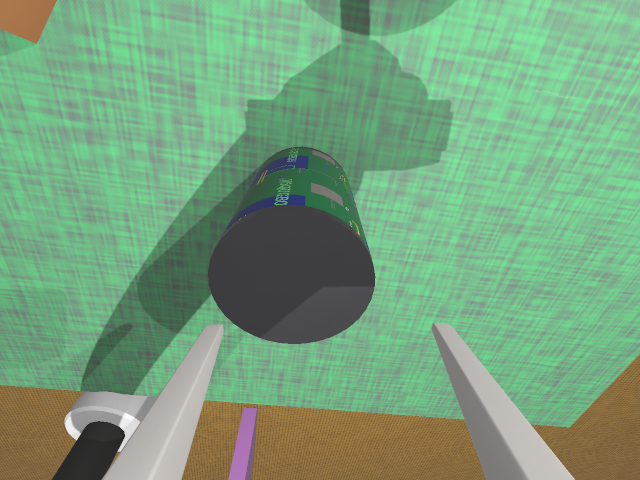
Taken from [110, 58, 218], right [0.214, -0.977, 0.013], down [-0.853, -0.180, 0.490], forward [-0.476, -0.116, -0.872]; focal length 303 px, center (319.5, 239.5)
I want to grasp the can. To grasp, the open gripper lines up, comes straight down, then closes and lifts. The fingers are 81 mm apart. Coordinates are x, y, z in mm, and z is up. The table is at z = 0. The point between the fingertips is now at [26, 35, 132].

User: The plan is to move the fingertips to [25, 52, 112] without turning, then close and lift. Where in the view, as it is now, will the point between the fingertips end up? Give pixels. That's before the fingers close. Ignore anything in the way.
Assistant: [289, 289]

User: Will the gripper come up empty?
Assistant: Yes.
